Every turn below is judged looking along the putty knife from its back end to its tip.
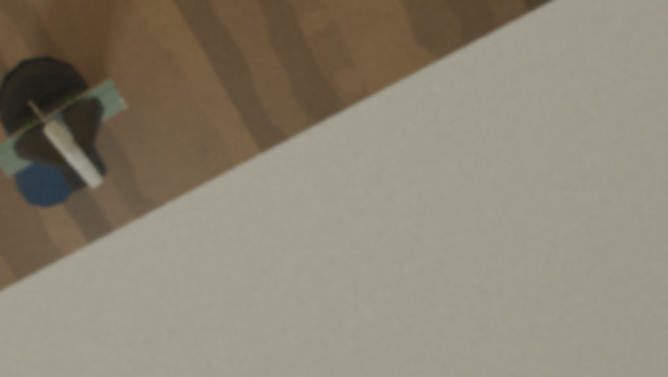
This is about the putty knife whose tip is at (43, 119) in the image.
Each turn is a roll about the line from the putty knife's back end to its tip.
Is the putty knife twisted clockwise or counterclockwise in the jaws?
Clockwise
